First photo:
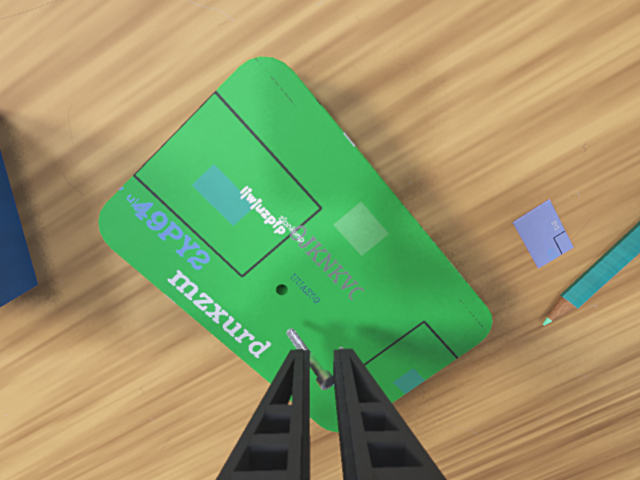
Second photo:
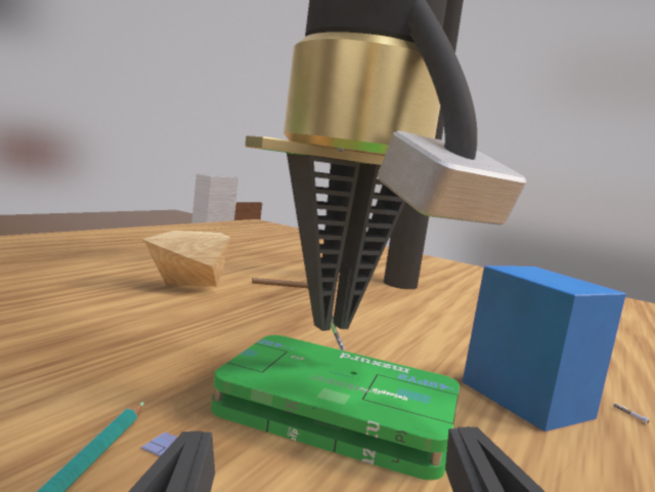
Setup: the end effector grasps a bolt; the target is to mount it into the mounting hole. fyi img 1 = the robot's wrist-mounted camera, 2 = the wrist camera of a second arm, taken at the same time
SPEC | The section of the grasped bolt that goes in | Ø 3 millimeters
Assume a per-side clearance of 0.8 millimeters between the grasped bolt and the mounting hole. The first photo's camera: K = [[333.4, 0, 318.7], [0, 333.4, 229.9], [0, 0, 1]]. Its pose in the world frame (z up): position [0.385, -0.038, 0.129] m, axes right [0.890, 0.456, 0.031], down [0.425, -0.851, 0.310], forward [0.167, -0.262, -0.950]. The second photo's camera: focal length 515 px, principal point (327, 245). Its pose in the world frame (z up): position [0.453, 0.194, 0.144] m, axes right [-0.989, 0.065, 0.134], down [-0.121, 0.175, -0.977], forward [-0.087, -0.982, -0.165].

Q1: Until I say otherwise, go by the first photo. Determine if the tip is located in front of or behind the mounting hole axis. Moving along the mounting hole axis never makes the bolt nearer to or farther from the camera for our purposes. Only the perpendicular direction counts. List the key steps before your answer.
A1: The first photo: tip at (290, 331), mounting hole at (281, 289)
The second photo: tip at (342, 349), mounting hole at (353, 373)
Let g be the gap along the axis, d the offset away from the first photo's camera, and s the offset to the right in the first photo
s ≈ 4.7 mm
In the first photo it looks 13.3 mm out along the axis: 0.48 g + 0.88 d - 0.04 s = 13.3
In the second photo it looks 12.7 mm out along the axis: 0.92 g + 0.34 d - 0.19 s = 12.7
Solving: g = 11.4 mm, d = 9.1 mm
So: Behind

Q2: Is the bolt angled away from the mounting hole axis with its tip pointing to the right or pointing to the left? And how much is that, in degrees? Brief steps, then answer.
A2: Tip at (290, 331)
20 mm back along its center line: (321, 374)
If it were straight, that would be at (286, 374)
The difference has a component of 35.3 px to the right
At about 3.51 px/mm, that's 35.3 / 3.51 = 10.1 mm
Its rear end leans asin(10.1 / 20) = 30° that way, so its tip points to the left
So: Left, 30°

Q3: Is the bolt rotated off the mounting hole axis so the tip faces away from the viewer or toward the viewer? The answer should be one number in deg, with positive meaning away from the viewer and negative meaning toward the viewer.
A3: -4

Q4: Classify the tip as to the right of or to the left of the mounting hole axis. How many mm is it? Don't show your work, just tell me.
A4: Right, 4.7 mm

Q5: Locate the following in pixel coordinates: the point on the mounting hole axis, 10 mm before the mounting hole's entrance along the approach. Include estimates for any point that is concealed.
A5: (279, 304)

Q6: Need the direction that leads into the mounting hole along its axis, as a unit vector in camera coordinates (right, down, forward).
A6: [-0.03, -0.31, 0.95]

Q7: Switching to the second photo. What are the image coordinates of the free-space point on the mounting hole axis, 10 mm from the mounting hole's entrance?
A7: (355, 357)

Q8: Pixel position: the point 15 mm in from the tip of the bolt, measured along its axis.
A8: (333, 328)

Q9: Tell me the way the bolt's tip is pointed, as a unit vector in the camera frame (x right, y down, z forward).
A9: [0.37, 0.88, 0.29]

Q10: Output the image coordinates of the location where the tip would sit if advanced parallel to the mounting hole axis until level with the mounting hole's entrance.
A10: (340, 367)

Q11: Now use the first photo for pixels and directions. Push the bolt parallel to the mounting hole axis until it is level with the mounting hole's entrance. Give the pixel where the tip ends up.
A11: (291, 313)
